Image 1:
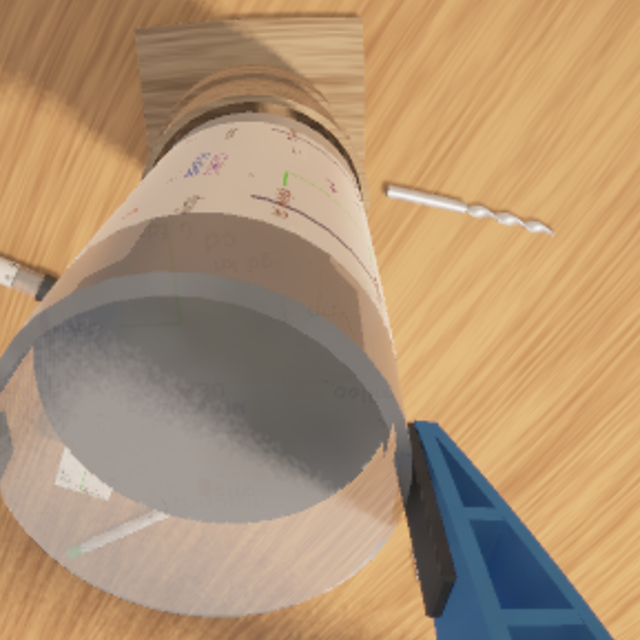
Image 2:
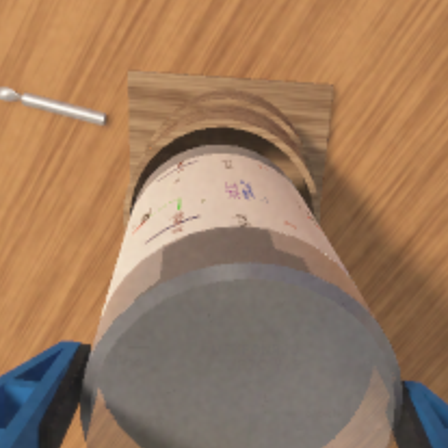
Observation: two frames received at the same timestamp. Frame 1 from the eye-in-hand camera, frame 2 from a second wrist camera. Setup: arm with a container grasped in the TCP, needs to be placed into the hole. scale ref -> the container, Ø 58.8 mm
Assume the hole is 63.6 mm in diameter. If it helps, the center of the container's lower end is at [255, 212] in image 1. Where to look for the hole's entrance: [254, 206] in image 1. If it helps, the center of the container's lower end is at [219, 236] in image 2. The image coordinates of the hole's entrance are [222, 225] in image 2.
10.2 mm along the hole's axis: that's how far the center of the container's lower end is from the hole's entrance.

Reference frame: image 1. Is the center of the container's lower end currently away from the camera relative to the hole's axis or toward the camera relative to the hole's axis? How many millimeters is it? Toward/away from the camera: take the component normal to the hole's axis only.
Toward, 1 mm

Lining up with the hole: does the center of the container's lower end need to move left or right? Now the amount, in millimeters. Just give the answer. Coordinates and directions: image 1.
0 mm

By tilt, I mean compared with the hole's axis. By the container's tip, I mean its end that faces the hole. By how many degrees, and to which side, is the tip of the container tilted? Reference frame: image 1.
4° to the right

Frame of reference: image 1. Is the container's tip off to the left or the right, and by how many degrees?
The right, 4°
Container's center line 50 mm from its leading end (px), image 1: [237, 280]
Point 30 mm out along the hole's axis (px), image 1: [253, 239]
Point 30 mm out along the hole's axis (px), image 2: [219, 250]
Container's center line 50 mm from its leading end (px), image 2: [226, 290]
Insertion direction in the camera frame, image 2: [-0.01, -0.48, 0.88]
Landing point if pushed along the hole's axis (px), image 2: [220, 228]
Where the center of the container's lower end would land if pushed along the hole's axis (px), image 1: [255, 202]
